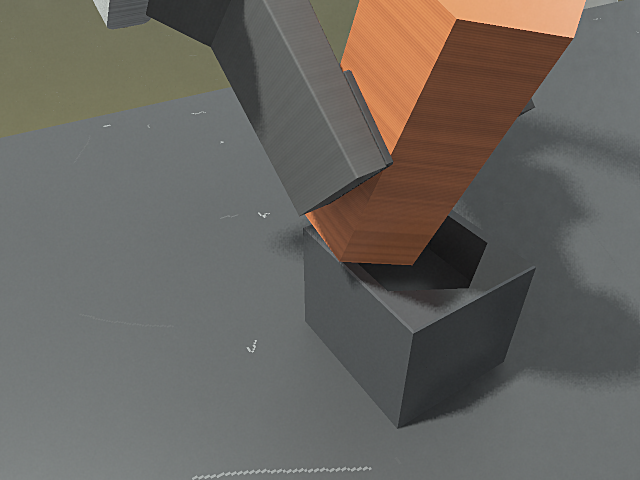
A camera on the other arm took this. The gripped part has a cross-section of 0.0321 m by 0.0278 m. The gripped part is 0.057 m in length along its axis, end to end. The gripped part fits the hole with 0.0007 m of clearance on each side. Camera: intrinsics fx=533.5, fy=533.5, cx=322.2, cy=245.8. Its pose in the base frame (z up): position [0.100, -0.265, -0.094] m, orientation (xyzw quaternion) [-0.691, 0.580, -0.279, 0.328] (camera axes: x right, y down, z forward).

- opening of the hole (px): x=414, y=245
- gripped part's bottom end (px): x=368, y=209
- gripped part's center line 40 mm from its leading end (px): x=440, y=64
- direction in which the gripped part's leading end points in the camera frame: [-0.22, 0.53, 0.82]
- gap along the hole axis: 7.4 mm
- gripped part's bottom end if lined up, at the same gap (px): x=418, y=219
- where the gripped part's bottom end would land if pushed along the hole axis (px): x=366, y=235

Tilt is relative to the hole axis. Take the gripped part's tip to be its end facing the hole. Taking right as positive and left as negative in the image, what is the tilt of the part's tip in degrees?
-15°

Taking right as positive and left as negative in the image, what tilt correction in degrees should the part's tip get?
15°

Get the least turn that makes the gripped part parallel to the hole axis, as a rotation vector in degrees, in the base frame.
[-15, 15, 0]

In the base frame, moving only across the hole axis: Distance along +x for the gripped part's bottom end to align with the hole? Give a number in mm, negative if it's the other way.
-1.6

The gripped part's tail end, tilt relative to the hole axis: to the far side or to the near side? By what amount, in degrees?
near side, 16°

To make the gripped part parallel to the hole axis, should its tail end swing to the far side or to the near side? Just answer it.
far side

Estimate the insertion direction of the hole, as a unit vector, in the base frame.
[0.00, 0.00, -1.00]

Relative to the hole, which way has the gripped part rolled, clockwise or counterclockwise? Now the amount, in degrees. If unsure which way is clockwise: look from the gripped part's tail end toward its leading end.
counterclockwise, 3°

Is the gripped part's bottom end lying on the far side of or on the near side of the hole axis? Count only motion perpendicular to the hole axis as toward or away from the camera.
far side

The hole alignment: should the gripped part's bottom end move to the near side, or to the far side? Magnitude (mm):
near side, 1.7 mm
